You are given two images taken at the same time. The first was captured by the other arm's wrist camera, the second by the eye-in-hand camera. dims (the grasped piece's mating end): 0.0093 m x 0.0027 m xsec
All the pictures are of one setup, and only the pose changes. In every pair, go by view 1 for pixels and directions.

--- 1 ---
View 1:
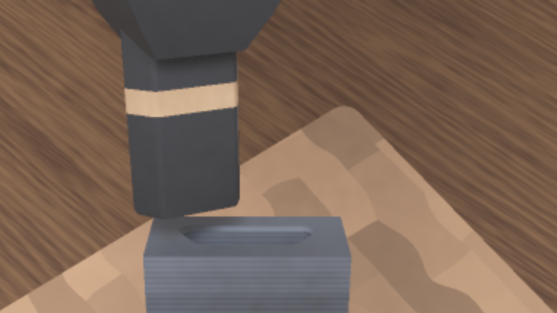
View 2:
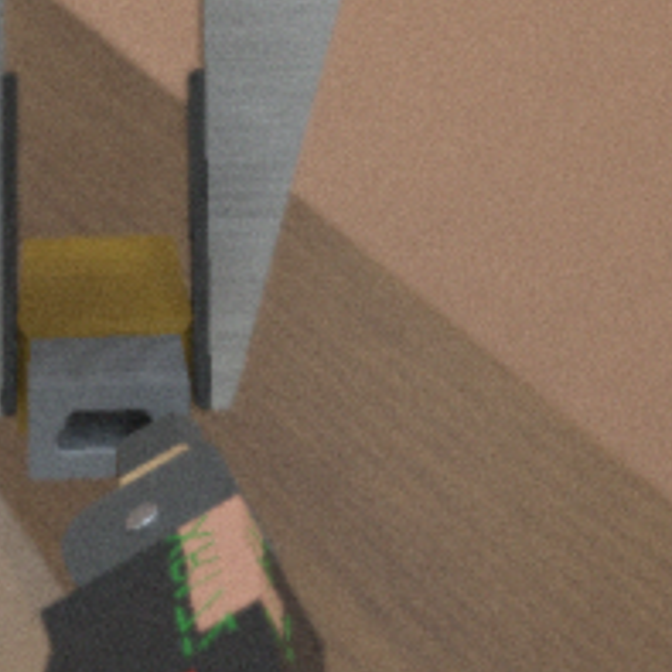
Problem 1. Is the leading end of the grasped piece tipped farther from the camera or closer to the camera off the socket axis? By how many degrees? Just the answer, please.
Closer, 0.1 degrees

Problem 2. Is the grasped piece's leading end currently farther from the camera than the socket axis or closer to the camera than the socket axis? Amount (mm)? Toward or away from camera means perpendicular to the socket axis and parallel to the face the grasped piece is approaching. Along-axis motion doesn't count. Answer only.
Closer, 0.2 mm

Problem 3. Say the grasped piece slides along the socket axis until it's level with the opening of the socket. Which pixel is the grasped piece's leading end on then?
(195, 236)

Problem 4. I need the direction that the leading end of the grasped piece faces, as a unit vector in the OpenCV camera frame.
[0.02, 0.88, 0.47]

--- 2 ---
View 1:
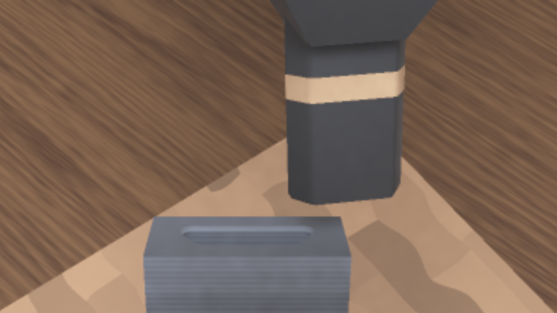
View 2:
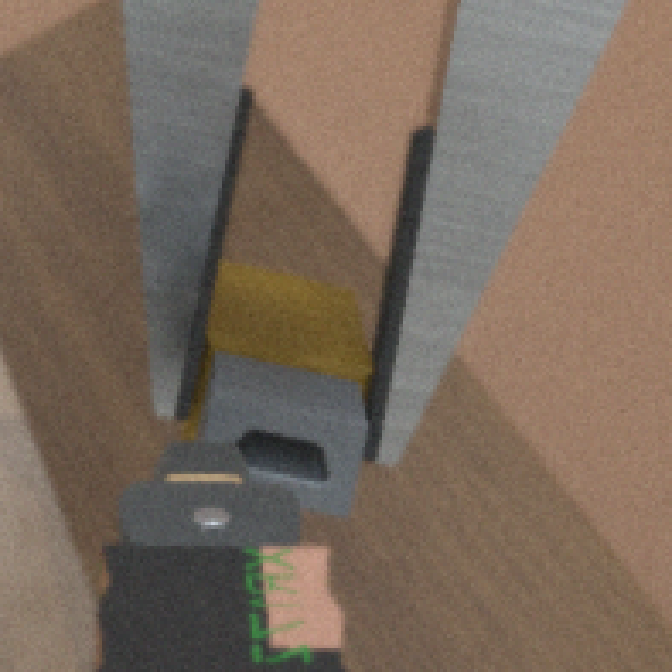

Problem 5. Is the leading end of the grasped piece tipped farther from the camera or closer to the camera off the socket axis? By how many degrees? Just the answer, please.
0.0 degrees

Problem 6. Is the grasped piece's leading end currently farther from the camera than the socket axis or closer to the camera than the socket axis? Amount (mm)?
Farther, 0.7 mm

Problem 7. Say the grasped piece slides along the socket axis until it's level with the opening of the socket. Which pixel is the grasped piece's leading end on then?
(346, 234)

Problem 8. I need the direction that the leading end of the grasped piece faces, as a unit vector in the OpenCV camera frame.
[0.04, 0.88, 0.47]
